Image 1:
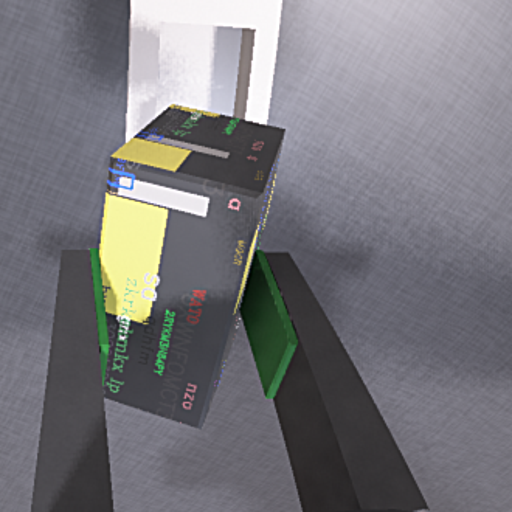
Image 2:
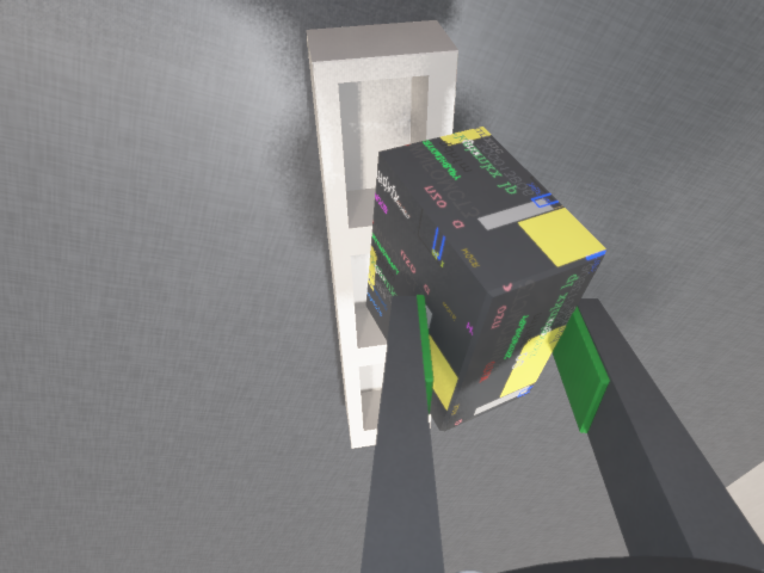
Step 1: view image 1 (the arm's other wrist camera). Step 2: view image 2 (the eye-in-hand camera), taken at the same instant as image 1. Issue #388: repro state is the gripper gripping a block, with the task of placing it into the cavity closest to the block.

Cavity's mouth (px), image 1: (201, 110)
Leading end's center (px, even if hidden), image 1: (209, 218)
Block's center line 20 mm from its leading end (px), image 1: (191, 252)
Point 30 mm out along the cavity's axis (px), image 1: (208, 153)
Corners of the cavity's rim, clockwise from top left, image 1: (160, 21), (255, 28), (235, 190), (151, 184)
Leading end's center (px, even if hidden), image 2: (416, 223)
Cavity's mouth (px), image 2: (385, 159)
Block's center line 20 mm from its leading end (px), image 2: (455, 275)
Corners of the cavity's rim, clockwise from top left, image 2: (337, 83), (428, 75), (422, 220), (348, 228)
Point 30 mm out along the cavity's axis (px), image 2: (401, 209)
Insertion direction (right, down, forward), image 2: [-0.17, -0.67, 0.72]
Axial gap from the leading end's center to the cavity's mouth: 49 mm
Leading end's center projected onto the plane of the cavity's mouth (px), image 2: (385, 135)
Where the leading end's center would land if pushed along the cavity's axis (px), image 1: (198, 135)
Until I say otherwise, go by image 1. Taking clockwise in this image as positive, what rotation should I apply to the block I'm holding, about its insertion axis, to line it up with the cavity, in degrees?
-3.0°
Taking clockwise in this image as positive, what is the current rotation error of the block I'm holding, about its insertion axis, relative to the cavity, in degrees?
+3.0°
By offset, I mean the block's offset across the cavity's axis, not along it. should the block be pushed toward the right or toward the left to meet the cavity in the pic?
toward the right
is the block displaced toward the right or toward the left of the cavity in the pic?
toward the left
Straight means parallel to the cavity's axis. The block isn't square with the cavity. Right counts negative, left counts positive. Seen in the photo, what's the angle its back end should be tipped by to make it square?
-14.3°
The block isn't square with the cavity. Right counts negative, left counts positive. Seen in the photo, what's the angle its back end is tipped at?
14.3°
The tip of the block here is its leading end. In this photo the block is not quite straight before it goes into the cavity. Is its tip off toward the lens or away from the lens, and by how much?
Away from the lens, 12.1°
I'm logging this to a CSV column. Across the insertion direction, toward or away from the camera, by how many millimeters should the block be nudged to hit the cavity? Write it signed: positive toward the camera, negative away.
8
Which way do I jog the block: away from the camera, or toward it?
toward
